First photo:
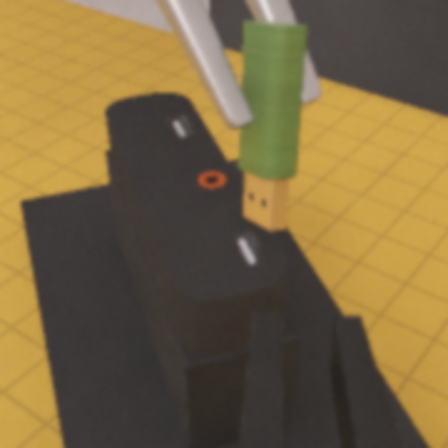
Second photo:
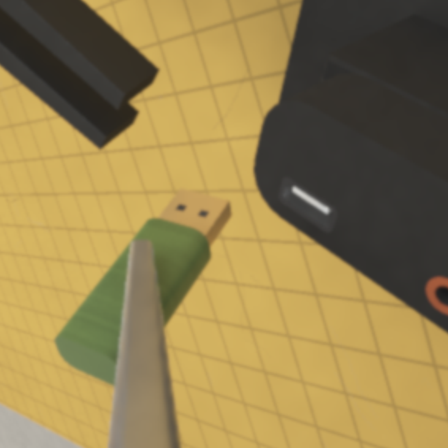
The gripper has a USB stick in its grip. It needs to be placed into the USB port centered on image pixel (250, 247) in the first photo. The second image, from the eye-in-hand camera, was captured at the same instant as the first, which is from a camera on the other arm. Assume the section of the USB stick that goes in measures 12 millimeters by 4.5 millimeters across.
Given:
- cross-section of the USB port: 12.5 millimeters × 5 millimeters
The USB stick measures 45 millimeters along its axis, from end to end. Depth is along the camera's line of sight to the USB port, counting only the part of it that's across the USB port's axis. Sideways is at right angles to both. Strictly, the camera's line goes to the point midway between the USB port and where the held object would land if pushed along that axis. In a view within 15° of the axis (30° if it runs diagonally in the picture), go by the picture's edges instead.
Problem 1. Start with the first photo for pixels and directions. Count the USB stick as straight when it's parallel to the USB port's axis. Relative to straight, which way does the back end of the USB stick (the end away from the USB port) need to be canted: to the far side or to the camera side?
Camera side

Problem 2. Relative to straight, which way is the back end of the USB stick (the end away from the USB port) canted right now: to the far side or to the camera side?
Far side

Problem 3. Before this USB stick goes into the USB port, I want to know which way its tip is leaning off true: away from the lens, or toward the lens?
Toward the lens

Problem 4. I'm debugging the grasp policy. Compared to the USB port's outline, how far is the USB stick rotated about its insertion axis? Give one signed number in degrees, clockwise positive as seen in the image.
-11°

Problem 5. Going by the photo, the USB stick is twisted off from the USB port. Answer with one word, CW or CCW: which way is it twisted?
CCW

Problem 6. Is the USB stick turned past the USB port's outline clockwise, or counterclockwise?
counterclockwise

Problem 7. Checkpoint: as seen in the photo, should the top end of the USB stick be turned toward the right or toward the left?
left

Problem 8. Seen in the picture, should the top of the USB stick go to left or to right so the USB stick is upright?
left

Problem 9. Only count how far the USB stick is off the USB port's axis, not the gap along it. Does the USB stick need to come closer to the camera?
No.

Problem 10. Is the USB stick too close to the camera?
Yes.

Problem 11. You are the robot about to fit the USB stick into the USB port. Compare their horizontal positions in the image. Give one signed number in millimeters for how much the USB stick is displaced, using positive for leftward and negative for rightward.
-3 mm

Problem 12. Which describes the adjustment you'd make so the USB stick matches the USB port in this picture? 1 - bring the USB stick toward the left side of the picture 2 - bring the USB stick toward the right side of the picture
1

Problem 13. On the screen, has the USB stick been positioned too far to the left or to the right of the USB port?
It has been positioned too far to the right.
